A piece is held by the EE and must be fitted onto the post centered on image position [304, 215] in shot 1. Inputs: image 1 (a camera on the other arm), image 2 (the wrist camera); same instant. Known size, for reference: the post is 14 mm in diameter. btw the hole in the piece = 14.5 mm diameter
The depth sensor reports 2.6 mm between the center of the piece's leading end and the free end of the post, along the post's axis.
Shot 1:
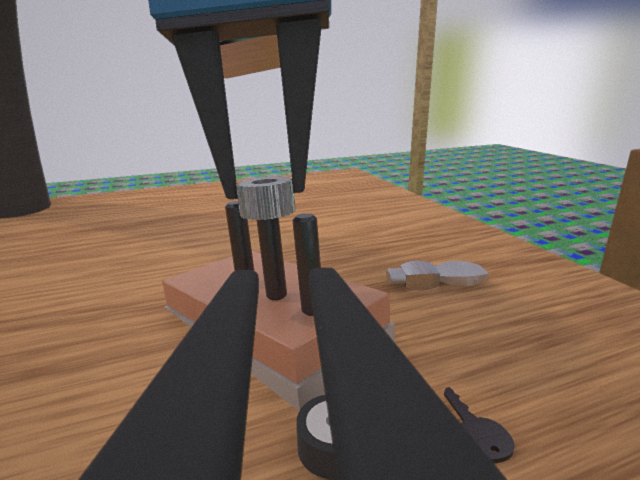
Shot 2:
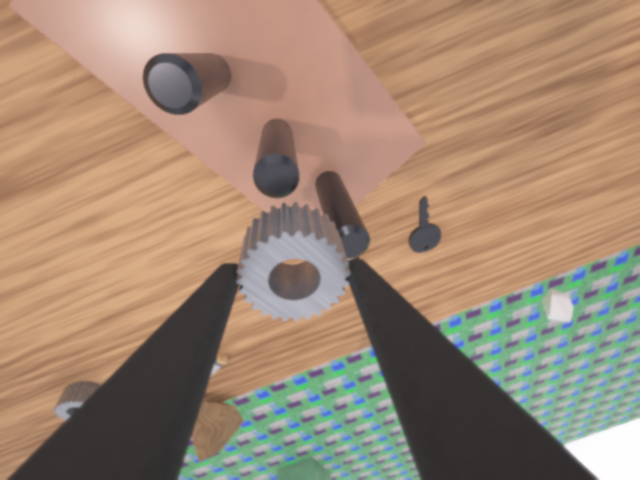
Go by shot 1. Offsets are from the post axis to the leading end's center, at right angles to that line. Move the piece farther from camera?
No
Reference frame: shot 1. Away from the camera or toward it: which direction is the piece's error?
Away from the camera.
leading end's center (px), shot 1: (268, 212)
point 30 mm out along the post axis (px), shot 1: (299, 161)
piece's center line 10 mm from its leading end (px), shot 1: (266, 195)
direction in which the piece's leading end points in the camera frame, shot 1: [0.08, 0.95, 0.31]
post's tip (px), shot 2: (351, 245)
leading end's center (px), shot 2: (292, 246)
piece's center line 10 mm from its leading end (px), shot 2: (293, 264)
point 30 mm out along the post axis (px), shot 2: (374, 306)
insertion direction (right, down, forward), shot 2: [-0.11, -0.52, 0.85]
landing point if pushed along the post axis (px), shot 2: (292, 241)
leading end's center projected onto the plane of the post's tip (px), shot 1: (268, 217)
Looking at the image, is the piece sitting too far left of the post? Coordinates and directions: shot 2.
Yes
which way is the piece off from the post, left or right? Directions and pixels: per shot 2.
left
